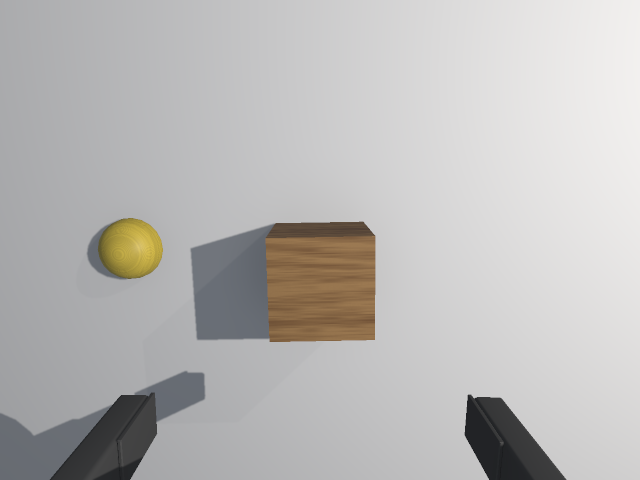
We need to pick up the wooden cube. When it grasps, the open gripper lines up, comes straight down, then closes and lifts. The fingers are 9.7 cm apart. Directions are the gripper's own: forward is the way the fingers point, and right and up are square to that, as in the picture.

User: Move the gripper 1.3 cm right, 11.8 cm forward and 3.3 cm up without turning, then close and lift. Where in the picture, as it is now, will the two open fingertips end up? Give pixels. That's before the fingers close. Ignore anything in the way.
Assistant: (251, 242) and (421, 244)

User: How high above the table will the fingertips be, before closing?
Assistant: 1.3 cm

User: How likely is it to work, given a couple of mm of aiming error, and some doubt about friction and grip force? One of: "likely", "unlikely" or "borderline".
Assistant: likely

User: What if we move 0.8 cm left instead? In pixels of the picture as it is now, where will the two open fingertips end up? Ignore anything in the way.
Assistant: (129, 412) and (439, 414)

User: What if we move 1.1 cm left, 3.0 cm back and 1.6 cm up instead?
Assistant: (59, 421) and (468, 423)
